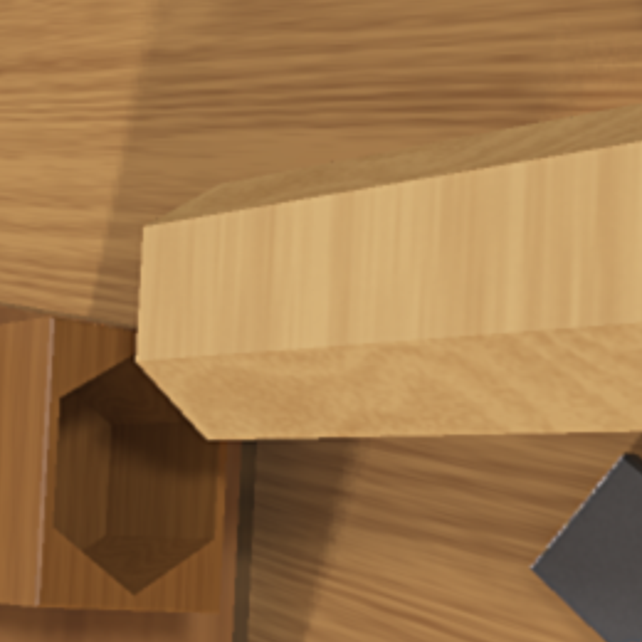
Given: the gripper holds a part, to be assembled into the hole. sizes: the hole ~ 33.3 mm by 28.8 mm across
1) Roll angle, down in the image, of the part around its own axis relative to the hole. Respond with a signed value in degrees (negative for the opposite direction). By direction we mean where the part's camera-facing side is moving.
0

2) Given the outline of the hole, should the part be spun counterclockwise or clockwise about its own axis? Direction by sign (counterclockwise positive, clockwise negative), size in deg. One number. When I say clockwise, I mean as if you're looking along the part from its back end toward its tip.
0

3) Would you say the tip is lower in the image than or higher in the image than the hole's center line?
Higher

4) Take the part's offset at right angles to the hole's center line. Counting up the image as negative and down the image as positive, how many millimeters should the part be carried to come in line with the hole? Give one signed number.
+19.9 mm

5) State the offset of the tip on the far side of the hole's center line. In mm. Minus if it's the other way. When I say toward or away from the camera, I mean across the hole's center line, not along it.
4.1

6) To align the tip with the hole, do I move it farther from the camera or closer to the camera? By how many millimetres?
Closer, 4.1 mm

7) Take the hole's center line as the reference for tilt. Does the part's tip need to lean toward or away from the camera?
It needs to lean away from the camera.

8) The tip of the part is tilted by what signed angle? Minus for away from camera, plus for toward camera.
+6°
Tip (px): (214, 311)
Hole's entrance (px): (140, 470)
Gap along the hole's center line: 11.4 mm
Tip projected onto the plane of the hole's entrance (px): (151, 320)
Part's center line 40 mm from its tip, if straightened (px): (497, 270)
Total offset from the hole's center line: 20.4 mm
